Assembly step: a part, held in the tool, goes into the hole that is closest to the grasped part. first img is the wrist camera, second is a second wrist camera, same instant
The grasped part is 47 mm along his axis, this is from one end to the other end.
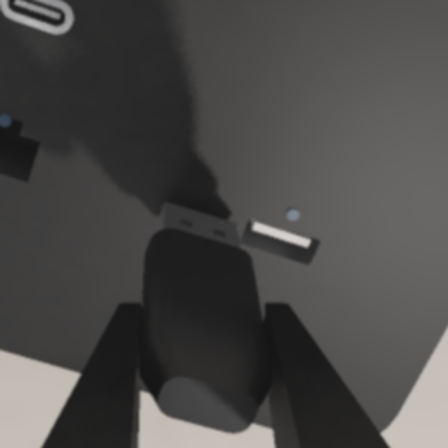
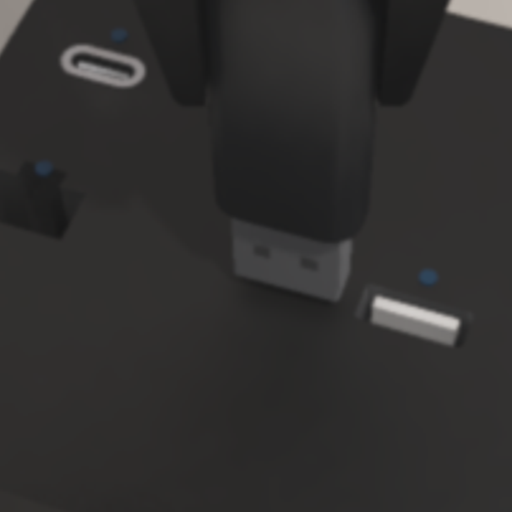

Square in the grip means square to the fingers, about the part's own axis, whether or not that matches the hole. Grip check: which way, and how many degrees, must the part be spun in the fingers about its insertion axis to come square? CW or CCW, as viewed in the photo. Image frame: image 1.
CCW 18.4°
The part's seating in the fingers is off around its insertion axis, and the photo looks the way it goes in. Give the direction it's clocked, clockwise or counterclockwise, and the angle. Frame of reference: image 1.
clockwise, 18.4°
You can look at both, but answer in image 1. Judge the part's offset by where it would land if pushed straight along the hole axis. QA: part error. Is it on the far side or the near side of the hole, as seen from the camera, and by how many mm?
Near side, 6.3 mm
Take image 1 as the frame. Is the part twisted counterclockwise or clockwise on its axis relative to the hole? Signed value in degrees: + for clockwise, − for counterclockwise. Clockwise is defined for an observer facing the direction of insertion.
-1.1
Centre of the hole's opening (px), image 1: (280, 241)
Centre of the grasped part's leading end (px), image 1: (196, 224)
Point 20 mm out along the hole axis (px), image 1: (294, 305)
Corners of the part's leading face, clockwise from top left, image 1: (164, 200), (237, 223), (227, 247), (155, 225)
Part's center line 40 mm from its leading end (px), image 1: (205, 369)
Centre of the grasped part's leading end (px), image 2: (292, 273)
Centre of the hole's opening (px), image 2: (414, 315)
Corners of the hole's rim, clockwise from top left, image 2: (367, 283), (474, 313), (462, 348), (354, 317)
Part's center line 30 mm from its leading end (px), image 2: (291, 78)
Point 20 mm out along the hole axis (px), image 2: (429, 198)
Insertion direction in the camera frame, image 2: [0.00, 0.48, 0.87]
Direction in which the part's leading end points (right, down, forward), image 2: [0.00, 0.48, 0.87]
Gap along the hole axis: 2.1 mm
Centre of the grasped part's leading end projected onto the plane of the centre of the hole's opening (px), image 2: (292, 284)
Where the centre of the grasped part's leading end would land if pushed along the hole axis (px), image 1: (196, 218)
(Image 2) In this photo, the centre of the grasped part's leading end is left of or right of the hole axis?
Left
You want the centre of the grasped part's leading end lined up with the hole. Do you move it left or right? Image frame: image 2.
Right
